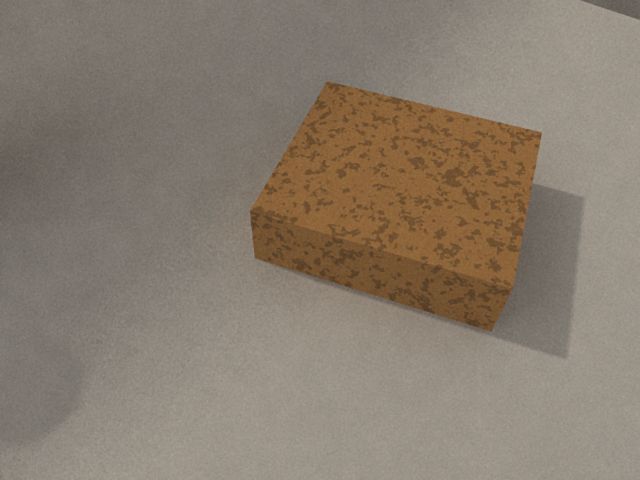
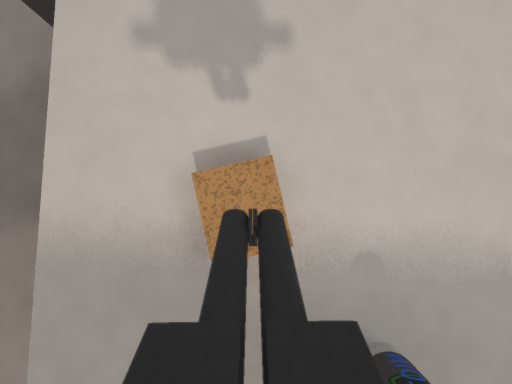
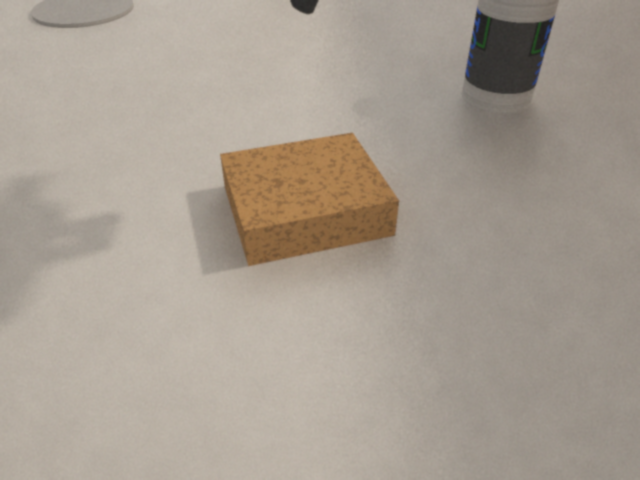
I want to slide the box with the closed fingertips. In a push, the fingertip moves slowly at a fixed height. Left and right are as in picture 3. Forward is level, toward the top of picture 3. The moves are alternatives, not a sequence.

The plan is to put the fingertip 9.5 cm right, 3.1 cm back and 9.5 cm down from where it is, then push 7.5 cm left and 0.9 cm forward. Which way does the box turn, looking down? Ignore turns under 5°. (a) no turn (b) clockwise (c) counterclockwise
b

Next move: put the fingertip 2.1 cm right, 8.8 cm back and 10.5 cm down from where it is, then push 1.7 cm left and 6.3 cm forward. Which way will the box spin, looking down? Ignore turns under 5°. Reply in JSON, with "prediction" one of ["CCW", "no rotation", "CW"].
{"prediction": "no rotation"}

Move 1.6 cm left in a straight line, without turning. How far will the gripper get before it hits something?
All the way

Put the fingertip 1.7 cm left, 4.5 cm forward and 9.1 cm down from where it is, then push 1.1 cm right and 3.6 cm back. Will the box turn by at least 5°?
No

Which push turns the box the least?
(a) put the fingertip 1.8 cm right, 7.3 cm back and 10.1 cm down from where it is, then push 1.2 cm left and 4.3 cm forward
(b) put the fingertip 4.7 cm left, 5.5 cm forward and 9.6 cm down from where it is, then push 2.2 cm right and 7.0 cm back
(a)

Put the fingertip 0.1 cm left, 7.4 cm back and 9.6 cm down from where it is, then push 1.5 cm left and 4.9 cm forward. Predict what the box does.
It slides, and turns clockwise by about 25° (seen from above).

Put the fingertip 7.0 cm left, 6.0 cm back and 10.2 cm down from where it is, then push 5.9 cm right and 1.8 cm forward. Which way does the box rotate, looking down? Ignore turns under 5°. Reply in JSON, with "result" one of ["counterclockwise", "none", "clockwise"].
{"result": "counterclockwise"}

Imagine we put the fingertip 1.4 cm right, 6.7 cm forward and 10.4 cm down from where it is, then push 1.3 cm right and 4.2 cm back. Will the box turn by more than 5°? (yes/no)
yes

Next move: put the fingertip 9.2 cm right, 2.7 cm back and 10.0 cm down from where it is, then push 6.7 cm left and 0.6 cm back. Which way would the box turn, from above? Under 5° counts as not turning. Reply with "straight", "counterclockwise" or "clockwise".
clockwise

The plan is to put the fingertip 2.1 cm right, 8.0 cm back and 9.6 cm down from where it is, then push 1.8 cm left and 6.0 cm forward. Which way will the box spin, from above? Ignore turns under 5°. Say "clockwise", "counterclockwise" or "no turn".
no turn
